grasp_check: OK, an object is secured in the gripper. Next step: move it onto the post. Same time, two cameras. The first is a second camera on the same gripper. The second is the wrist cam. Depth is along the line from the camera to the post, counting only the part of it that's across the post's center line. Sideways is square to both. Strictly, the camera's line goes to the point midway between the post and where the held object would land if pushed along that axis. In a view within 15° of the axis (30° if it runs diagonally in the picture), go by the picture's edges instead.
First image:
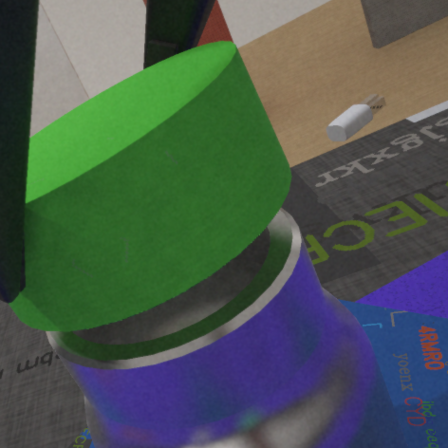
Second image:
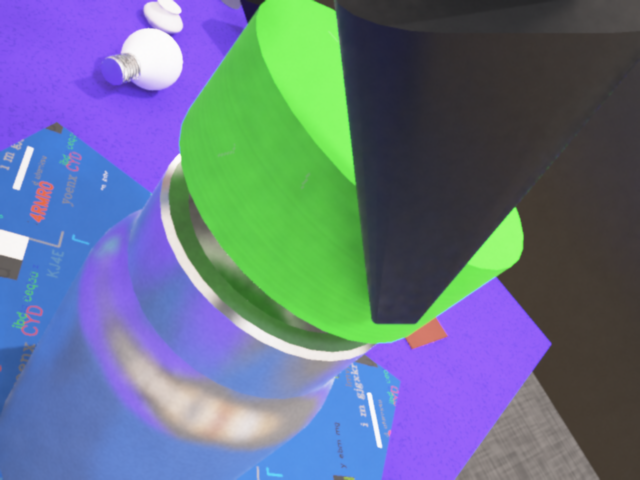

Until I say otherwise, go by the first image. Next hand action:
Tilt the object's tail end 2° right and 2° to the near side, pivoting on its leading end. Then guide it straight on.
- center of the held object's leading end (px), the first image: [137, 229]
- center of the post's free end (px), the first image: [157, 267]
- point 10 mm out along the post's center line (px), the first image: [135, 225]
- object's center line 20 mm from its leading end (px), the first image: [83, 138]
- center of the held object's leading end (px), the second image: [319, 205]
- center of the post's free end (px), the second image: [291, 235]
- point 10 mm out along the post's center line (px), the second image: [322, 201]
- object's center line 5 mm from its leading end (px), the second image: [336, 187]
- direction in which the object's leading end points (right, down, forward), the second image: [-0.62, 0.57, 0.54]
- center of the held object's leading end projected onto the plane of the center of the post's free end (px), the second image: [292, 235]
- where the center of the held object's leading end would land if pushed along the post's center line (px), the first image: [157, 267]

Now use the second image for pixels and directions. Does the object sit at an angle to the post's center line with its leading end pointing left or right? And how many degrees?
left, 3°

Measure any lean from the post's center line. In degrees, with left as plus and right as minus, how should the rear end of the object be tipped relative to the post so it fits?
+3°
